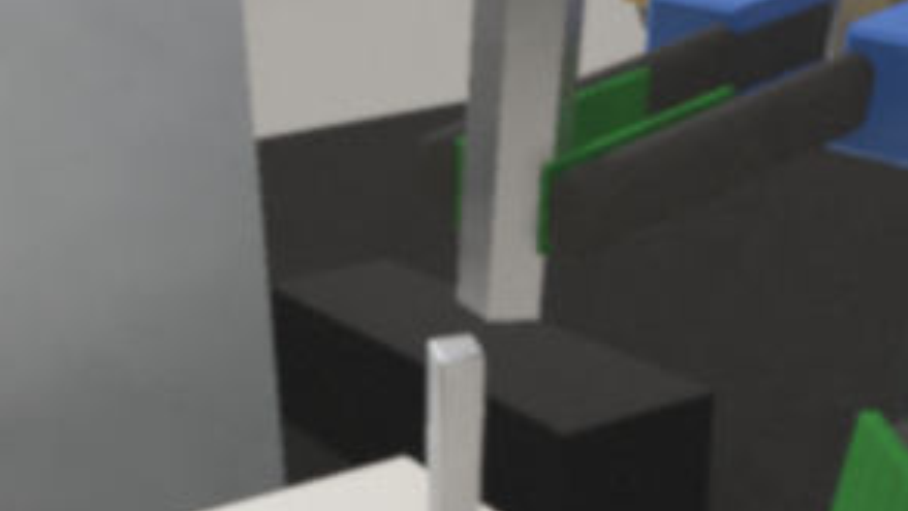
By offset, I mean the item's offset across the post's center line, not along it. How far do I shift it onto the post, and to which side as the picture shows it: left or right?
6.5 mm to the left

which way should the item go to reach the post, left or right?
left

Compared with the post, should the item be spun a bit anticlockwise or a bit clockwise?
clockwise
